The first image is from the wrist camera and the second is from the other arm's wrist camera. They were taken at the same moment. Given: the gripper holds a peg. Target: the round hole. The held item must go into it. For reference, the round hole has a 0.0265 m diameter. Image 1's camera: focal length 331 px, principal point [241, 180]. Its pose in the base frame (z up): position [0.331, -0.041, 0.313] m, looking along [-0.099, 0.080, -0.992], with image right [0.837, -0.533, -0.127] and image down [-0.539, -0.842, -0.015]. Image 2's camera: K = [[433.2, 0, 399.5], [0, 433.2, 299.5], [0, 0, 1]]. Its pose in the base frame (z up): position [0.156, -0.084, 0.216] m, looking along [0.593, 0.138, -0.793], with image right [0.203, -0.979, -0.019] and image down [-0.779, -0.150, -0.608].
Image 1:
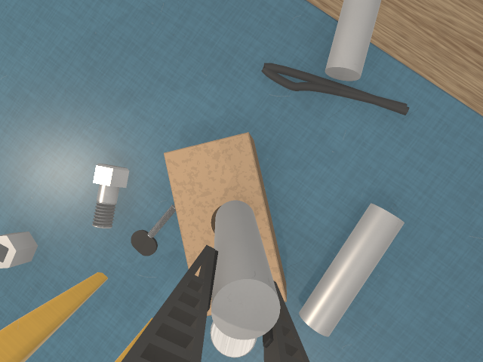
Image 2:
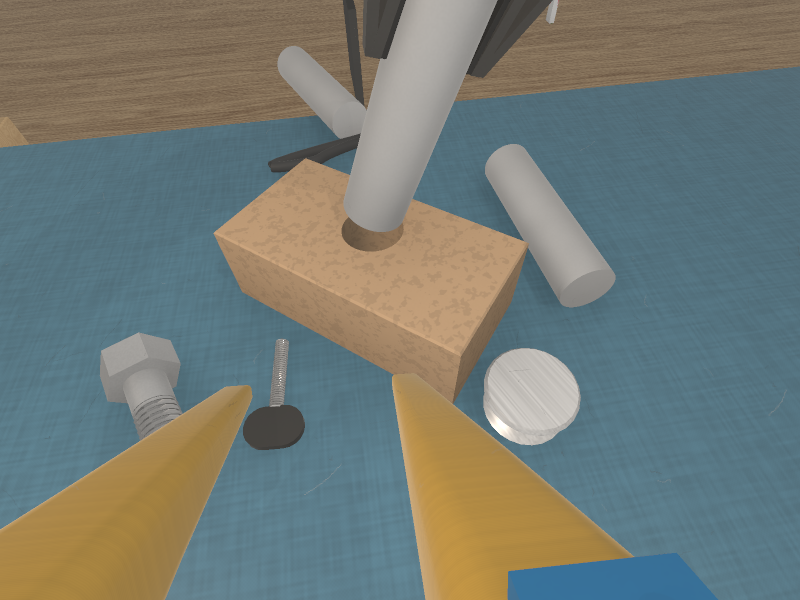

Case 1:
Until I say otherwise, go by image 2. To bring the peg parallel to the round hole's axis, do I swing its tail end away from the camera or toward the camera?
away

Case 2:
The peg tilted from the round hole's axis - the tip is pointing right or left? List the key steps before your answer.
Tip at [374, 208]
50 mm back along its center line: [411, 100]
If it were straight, that would be at [364, 90]
The difference has a component of 45.9 px right
At about 3.04 px/mm, that's 45.9 / 3.04 = 15.1 mm
Its tail end leans asin(15.1 / 50) = 18° that way, so its tip points left
Final answer: left

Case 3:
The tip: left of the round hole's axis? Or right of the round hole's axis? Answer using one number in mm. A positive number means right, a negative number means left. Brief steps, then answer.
Tip at [374, 208], round hole at [372, 229]
Gap along the axis ≈ 6.6 mm
Pushed straight in, it lands at [375, 220]
Its miss has a component of 3.5 px right
Scale that way ≈ 2.34 px/mm
Offset = 3.5 / 2.34 = 1.5 mm
Final answer: 1.5

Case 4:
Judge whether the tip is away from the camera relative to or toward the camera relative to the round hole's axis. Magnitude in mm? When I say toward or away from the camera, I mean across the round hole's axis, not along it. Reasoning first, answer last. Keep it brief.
Tip at [374, 208], round hole at [372, 229]
Gap along the axis ≈ 6.6 mm
Pushed straight in, it lands at [375, 220]
Its miss has a component of 8.6 px away from the camera
Scale that way ≈ 1.6 px/mm
Offset = 8.6 / 1.6 = 5.4 mm
Final answer: away, 5.4 mm
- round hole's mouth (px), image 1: [229, 222]
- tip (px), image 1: [235, 219]
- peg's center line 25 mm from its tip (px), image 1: [236, 233]
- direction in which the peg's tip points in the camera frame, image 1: [-0.06, -0.24, 0.97]
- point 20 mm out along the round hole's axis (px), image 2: [369, 190]
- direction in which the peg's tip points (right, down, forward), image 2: [-0.29, 0.54, 0.79]
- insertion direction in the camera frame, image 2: [0.02, 0.61, 0.79]
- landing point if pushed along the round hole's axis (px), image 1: [236, 218]
